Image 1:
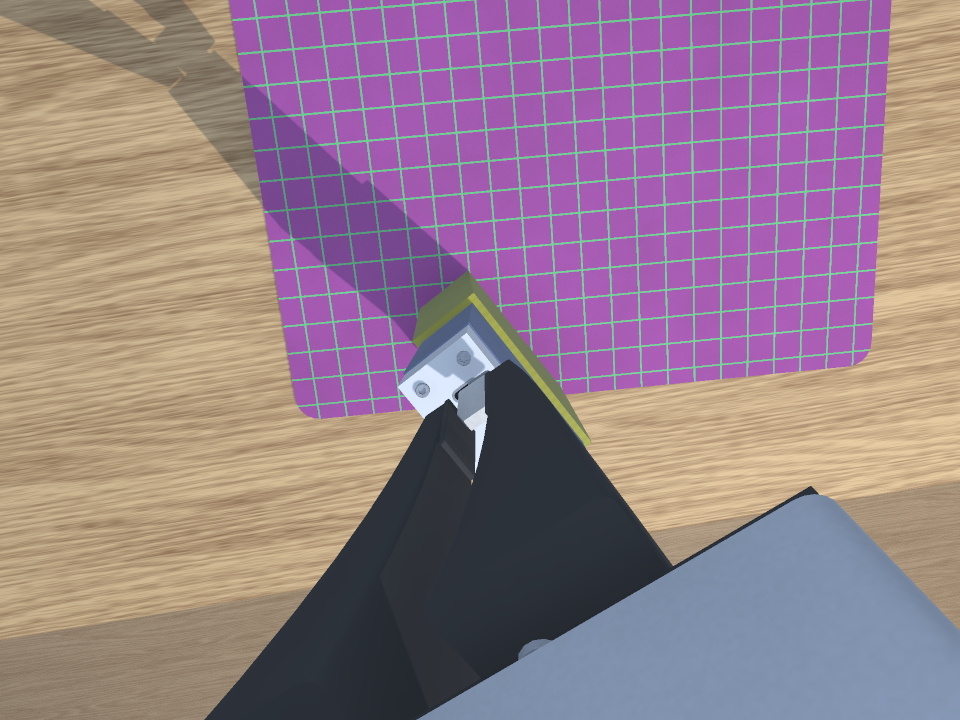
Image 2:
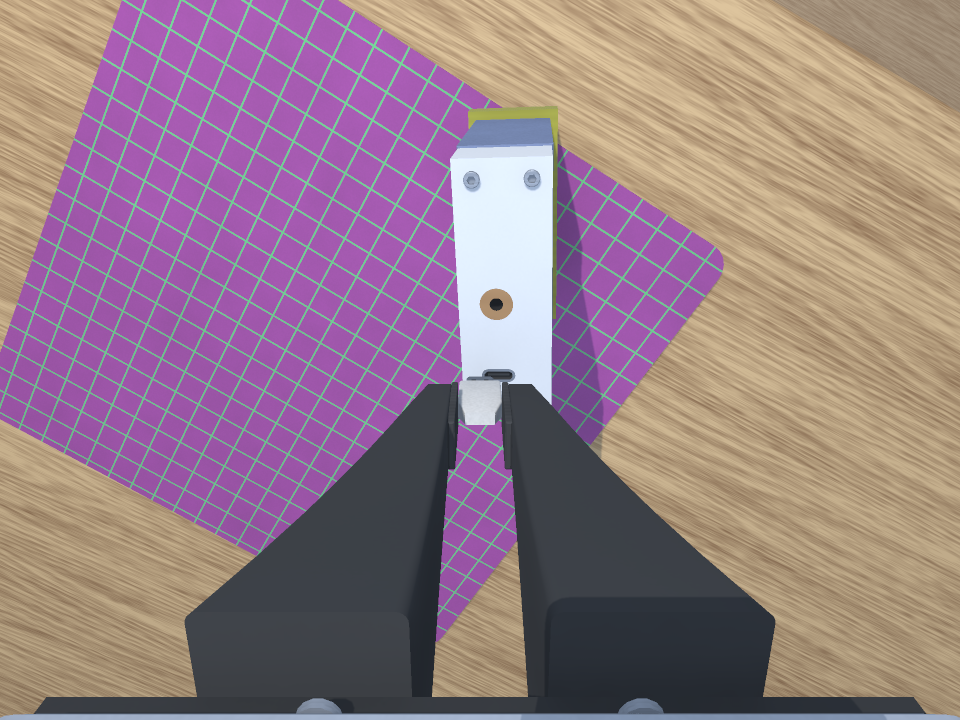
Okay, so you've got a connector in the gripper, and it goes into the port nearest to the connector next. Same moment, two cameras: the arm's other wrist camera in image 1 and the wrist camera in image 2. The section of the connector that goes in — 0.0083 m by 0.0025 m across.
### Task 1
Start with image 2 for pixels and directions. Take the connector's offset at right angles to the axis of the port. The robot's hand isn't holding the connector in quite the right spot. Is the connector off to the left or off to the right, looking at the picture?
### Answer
It's off to the left.
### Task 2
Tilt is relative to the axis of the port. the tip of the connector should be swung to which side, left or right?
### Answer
right
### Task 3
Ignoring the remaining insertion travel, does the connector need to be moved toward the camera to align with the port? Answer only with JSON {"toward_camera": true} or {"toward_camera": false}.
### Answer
{"toward_camera": true}
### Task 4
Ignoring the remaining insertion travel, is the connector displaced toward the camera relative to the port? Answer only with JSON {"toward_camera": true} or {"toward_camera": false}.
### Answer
{"toward_camera": false}
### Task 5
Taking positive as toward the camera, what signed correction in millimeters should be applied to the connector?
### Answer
+1 mm
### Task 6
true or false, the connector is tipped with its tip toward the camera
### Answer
false
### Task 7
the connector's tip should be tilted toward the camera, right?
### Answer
yes
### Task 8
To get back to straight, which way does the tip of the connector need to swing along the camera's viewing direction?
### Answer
Toward the camera
